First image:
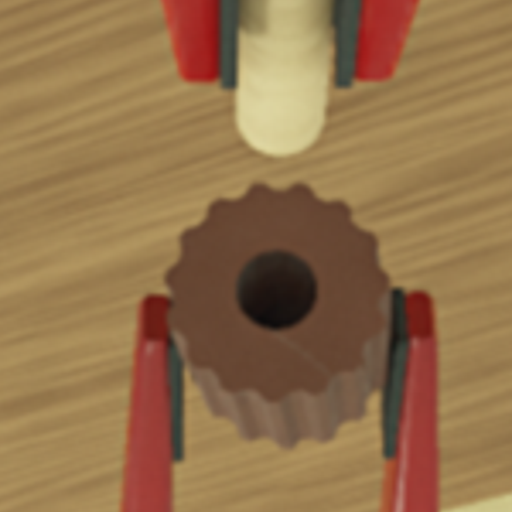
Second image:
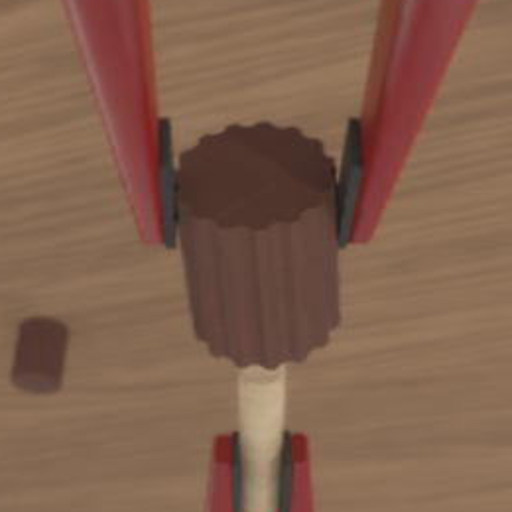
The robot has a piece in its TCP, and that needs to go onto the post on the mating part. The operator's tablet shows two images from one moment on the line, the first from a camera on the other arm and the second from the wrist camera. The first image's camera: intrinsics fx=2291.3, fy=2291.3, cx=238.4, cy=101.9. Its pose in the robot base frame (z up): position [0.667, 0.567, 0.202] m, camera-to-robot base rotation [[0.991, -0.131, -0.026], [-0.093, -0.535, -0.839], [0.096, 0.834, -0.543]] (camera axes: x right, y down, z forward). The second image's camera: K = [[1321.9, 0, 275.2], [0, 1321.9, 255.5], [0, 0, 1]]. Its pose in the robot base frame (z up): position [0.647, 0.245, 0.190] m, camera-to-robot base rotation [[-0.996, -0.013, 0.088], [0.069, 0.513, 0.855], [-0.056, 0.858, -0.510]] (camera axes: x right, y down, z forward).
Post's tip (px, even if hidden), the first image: (280, 117)
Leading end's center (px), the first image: (276, 290)
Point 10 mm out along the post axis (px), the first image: (278, 167)
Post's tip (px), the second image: (262, 368)
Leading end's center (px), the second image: (265, 313)
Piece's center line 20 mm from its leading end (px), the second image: (255, 197)
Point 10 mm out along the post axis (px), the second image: (263, 327)
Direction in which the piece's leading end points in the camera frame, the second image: [0.05, 0.71, 0.70]
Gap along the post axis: 0.0219 m
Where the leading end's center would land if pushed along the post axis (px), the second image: (263, 405)
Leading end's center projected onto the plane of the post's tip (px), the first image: (281, 192)
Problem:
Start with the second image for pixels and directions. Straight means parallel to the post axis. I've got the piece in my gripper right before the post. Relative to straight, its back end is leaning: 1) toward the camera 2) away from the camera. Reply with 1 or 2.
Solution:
2
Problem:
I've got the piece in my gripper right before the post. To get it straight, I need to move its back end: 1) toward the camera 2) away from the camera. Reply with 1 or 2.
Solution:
1
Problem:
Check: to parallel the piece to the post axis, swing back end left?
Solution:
No
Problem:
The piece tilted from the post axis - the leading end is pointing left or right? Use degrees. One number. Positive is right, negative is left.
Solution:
4.3
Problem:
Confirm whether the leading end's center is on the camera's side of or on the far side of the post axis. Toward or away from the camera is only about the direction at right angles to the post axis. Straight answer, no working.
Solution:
Camera's side
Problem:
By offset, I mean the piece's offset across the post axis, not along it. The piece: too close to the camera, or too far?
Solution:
Too close
